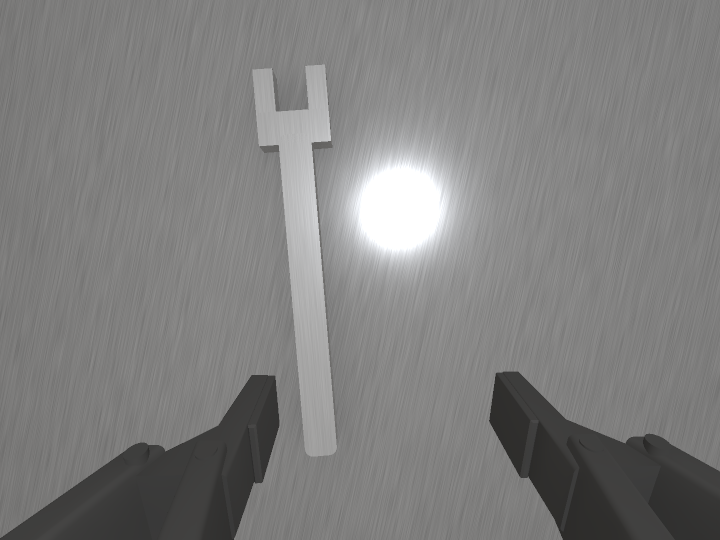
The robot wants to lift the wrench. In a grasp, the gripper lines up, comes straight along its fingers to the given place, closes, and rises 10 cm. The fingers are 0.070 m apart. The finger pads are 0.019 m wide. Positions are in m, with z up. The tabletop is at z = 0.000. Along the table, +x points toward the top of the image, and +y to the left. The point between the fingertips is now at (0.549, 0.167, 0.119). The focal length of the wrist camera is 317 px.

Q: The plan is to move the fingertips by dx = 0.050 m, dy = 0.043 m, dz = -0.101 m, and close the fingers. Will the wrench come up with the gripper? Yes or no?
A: No

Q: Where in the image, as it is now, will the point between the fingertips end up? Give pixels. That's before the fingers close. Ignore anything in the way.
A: (302, 253)
